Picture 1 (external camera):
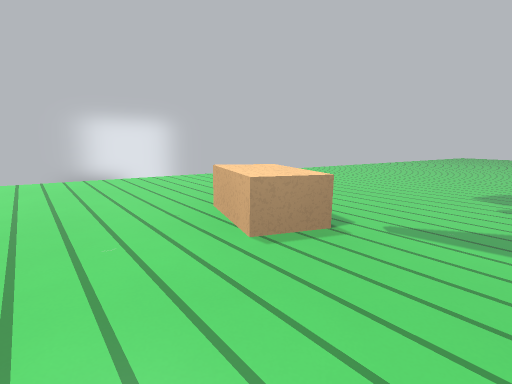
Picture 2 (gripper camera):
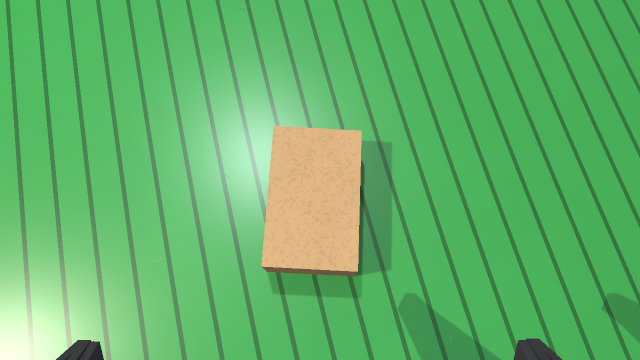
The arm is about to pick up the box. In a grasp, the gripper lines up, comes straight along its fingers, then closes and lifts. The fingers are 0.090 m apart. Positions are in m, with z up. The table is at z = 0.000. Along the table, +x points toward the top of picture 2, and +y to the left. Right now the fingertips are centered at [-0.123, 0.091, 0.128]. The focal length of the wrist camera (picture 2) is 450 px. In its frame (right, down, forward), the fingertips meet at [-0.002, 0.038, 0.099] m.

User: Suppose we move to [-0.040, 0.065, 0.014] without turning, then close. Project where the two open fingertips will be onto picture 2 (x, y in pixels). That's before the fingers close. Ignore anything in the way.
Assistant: [273, 162] and [447, 162]

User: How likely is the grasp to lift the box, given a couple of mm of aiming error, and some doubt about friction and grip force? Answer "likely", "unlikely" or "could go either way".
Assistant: could go either way
